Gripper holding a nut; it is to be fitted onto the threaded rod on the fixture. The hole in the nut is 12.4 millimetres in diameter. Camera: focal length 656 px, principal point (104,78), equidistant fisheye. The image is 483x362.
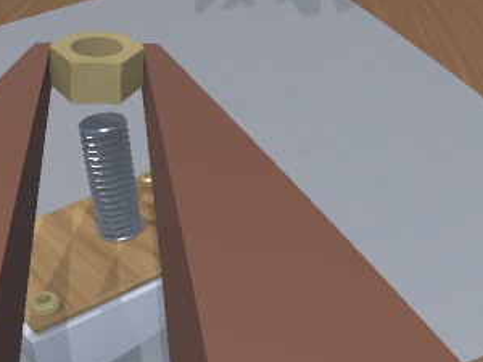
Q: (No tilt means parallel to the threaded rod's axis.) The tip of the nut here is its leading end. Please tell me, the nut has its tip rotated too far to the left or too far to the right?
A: Too far to the left.
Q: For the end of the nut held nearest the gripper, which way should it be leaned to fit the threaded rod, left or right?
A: left
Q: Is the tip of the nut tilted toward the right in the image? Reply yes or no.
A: no
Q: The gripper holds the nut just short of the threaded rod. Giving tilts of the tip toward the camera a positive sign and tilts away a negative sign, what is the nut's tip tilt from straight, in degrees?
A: -7°
